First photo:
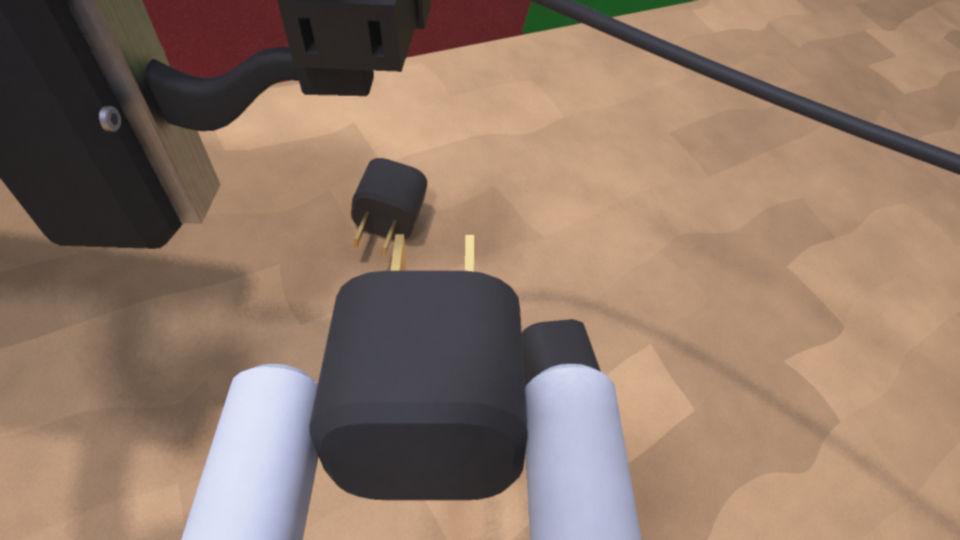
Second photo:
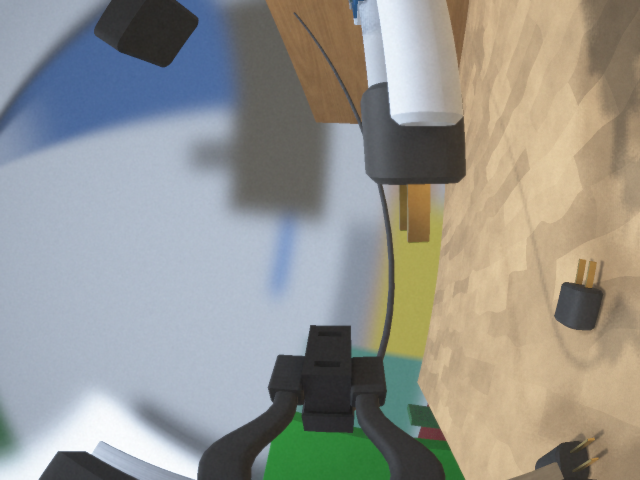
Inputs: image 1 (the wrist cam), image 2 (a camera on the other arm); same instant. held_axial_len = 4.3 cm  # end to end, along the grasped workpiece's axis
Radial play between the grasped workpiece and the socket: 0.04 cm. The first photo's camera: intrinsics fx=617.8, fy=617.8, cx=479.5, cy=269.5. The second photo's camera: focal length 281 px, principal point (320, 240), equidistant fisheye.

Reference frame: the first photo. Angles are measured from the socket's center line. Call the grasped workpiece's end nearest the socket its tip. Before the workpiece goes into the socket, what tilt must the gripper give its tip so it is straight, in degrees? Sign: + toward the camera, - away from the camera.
+4.0°
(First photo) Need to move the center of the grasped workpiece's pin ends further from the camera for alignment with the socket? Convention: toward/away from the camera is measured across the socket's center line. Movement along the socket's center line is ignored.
No
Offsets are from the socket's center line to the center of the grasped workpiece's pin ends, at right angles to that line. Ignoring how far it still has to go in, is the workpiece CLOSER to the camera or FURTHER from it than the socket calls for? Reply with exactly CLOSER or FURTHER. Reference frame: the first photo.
FURTHER
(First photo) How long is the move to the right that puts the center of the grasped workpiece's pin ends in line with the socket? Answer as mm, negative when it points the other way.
-26.7
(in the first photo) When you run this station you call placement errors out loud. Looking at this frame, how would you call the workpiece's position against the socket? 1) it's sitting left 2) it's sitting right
2
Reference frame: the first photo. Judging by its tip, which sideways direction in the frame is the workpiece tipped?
Left
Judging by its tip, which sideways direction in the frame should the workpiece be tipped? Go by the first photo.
Right
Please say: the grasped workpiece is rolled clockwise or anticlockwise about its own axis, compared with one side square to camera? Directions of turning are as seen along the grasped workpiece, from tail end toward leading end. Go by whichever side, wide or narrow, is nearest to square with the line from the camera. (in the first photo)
Anticlockwise
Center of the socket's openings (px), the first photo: (341, 37)
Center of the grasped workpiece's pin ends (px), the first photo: (435, 245)
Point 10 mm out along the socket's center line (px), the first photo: (328, 67)
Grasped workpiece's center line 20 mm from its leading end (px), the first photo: (429, 332)
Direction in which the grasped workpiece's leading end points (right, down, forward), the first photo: [0.00, -0.73, 0.68]
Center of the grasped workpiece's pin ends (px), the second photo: (413, 235)
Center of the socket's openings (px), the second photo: (328, 348)
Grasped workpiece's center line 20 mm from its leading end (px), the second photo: (412, 169)
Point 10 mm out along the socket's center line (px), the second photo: (327, 321)
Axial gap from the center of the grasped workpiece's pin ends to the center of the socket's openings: 26.7 mm
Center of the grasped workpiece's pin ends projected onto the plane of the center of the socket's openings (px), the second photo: (405, 307)
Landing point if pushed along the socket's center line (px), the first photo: (452, 153)
